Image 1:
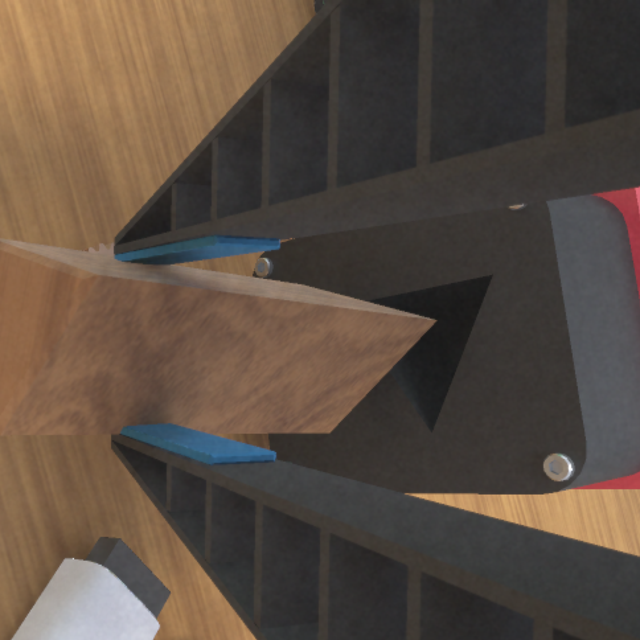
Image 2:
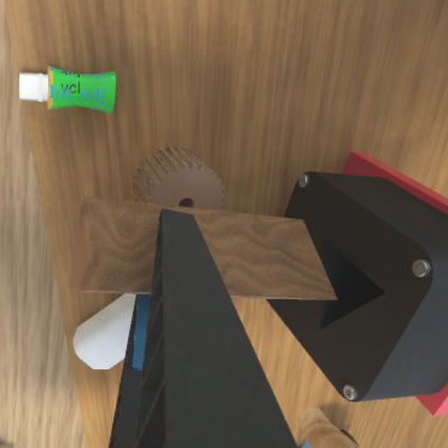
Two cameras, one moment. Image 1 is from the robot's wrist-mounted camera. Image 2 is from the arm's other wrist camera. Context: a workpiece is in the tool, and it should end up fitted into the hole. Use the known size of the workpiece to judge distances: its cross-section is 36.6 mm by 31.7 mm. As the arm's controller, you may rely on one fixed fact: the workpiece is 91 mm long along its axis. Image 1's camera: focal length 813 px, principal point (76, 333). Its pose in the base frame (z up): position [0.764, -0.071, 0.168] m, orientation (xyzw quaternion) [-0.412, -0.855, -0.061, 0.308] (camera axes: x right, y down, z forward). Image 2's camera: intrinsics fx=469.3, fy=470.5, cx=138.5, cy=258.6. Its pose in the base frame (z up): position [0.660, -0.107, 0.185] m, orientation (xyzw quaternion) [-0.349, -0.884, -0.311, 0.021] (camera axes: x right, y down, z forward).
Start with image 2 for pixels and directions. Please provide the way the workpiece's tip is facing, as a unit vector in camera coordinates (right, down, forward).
[0.94, 0.06, 0.34]
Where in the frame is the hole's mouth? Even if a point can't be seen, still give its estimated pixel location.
(340, 286)
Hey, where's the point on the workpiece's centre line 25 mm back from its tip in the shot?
(251, 269)
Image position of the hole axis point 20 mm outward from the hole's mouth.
(296, 286)
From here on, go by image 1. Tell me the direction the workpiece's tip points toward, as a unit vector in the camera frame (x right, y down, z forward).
[0.81, 0.07, 0.58]
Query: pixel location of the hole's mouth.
(419, 337)
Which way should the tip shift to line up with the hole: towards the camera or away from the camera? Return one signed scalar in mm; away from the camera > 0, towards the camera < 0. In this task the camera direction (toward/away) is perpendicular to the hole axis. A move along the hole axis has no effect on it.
-10.0
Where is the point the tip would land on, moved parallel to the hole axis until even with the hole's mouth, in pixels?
(380, 346)
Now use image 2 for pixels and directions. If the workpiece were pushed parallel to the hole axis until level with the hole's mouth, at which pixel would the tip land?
(325, 272)
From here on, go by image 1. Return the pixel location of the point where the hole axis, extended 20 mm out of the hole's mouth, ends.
(365, 337)
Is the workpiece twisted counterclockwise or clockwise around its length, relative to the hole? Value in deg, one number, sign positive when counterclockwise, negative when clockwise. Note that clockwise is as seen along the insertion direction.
-23
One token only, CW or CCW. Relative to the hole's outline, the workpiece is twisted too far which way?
CW
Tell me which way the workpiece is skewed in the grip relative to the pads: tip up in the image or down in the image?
down
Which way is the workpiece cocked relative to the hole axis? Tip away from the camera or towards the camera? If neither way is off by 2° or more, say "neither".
neither
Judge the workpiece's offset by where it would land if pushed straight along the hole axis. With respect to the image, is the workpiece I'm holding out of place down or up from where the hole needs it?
down
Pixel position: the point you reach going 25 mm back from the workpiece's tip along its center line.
(283, 339)
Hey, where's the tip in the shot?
(356, 346)
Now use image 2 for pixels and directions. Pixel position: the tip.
(305, 272)
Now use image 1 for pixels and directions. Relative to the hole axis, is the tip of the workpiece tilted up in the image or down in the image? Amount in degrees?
3° down
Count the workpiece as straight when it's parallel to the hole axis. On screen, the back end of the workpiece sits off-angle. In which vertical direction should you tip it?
Down
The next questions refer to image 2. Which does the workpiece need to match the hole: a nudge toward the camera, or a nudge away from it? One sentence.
It needs a nudge toward the camera.
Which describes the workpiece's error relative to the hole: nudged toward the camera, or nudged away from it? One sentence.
It's nudged away from the camera.
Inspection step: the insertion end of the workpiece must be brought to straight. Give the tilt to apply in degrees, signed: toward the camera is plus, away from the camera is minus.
2°
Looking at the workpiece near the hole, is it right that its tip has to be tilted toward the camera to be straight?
Yes
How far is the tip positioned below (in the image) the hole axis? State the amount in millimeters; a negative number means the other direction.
-5.4
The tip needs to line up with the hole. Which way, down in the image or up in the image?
down
